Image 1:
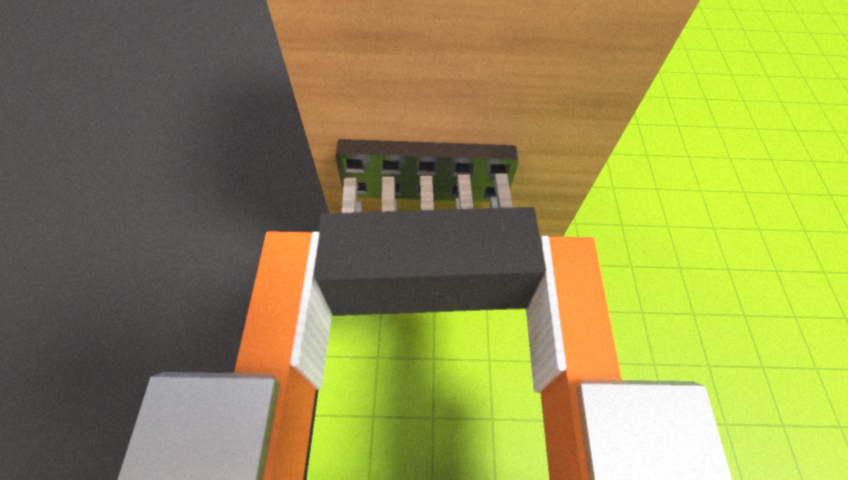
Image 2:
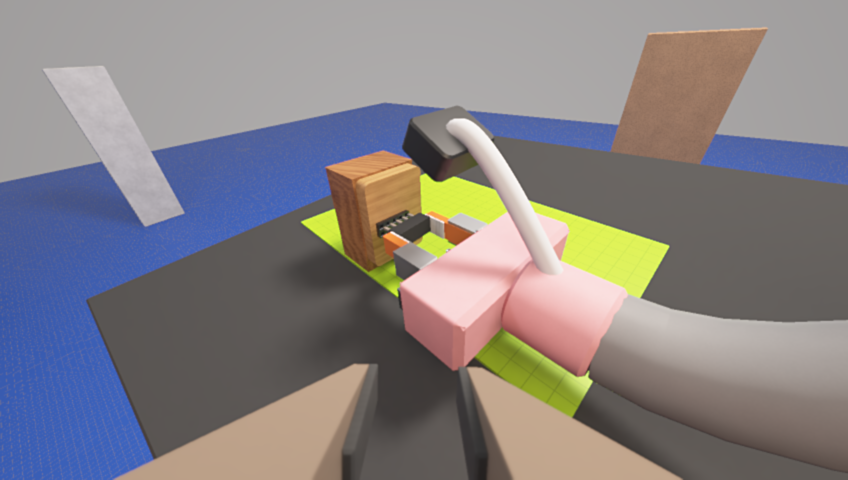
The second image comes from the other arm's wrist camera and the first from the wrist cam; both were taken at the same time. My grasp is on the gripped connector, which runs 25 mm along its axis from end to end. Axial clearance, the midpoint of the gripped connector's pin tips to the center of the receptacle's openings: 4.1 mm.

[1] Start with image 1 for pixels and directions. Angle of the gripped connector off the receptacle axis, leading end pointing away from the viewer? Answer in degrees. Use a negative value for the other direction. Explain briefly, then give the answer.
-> Leading end at [426, 191]
20 mm back along its center line: [429, 270]
If it were straight, that would be at [424, 272]
The difference has a component of 1.3 px toward the viewer
At about 2.25 px/mm, that's 1.3 / 2.25 = 0.6 mm
Its back end leans asin(0.6 / 20) = 2° that way, so its leading end points away from the viewer
=> +2
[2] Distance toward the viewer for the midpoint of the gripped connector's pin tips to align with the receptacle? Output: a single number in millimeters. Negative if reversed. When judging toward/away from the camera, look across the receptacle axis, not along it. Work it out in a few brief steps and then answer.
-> Image 1: leading end at [426, 191], receptacle at [426, 179]
Image 2: leading end at [397, 224], receptacle at [395, 224]
Let g be the gap along the axis, d the offset away from image 1's camera, and s the offset to the right in image 1
s ≈ 0.0 mm
In image 1 it looks 2.6 mm out along the axis: 0.78 g + 0.62 d = 2.6
In image 2 it looks -0.8 mm across the axis (down is positive): 0.71 d - 0.7 s = -0.8
Solving: g = 4.2 mm, d = -1.1 mm
=> -1.1
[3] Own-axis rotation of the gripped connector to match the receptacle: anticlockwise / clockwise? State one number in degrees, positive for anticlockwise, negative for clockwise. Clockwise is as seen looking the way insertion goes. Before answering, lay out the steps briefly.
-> Across its leading end, its midline runs from [348, 193] to [503, 189]
Matched to the receptacle, that would run from [347, 192] to [502, 190]
So it's rolled about 1° anticlockwise
=> -1
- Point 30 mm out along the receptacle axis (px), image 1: [423, 301]
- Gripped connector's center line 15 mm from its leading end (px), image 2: [408, 229]
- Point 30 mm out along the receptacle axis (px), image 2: [415, 235]
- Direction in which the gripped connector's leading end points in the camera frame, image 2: [-0.74, -0.33, 0.59]
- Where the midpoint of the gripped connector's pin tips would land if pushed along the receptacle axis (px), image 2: [394, 223]
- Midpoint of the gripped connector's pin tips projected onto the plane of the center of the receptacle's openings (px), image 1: [426, 176]
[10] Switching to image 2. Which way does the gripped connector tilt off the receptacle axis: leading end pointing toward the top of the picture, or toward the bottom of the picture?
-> Down
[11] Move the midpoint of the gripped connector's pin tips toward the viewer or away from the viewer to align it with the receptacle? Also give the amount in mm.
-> 0.7 mm away
